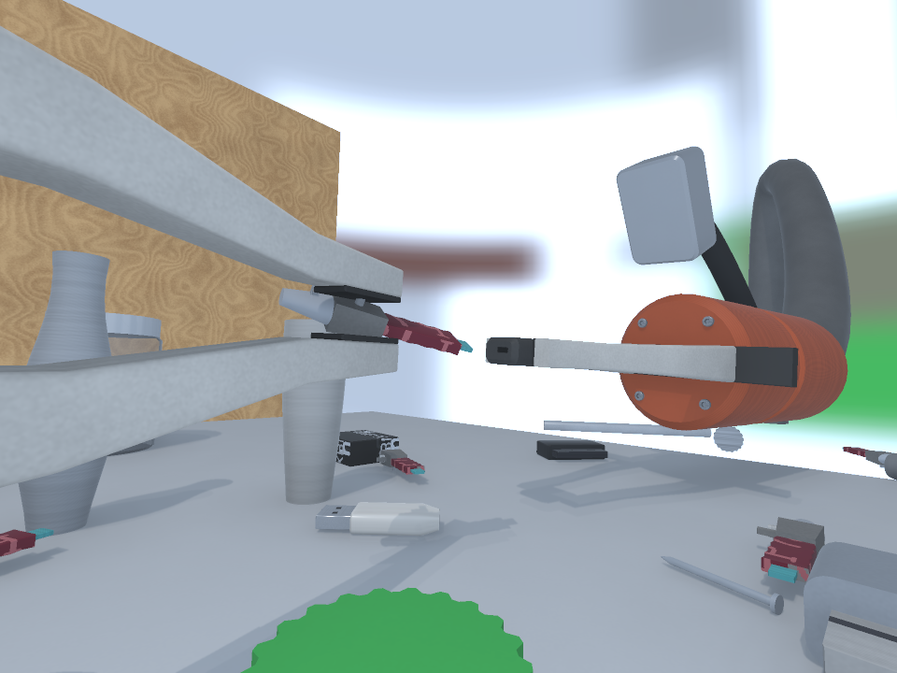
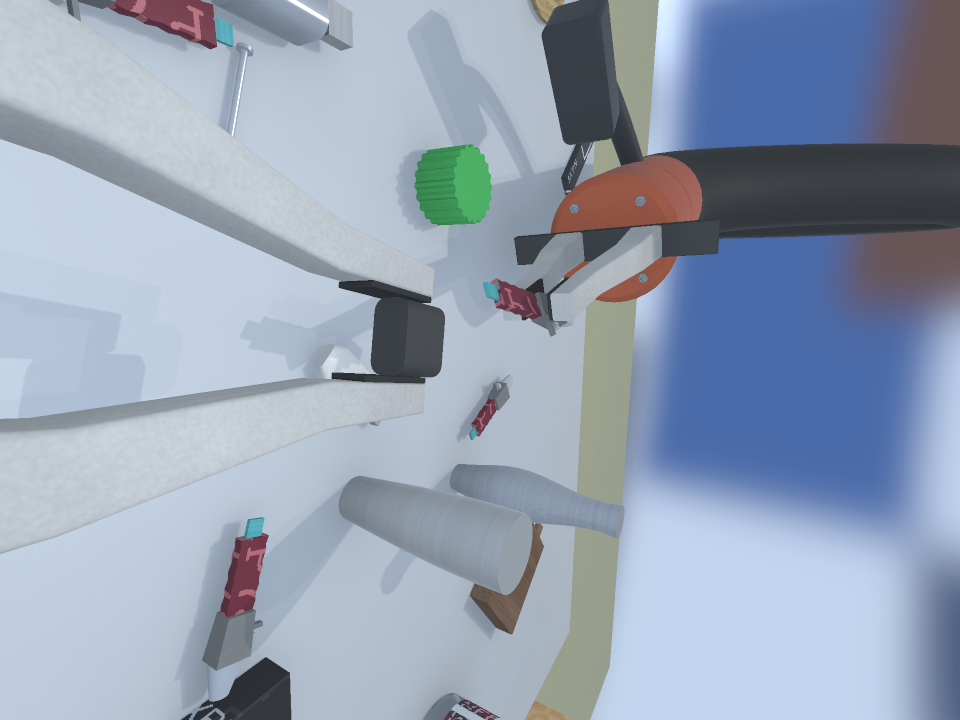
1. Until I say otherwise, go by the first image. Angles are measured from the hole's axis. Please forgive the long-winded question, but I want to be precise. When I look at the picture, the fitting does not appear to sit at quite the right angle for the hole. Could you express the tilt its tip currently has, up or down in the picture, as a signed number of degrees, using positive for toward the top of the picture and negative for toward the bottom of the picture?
-10°

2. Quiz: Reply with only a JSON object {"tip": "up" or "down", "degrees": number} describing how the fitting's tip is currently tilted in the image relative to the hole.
{"tip": "down", "degrees": 10}

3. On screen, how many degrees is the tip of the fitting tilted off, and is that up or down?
10°, down

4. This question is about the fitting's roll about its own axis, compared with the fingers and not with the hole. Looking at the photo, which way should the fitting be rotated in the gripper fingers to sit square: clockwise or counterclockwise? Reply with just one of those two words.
counterclockwise

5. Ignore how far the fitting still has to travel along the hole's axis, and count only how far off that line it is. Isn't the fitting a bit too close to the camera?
Yes

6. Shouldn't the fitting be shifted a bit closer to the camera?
No

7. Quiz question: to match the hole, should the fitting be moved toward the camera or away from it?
Away from it

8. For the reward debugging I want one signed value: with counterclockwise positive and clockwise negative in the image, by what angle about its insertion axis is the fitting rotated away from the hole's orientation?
-25°

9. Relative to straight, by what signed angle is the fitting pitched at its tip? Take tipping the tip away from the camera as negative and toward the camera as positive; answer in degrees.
+2°
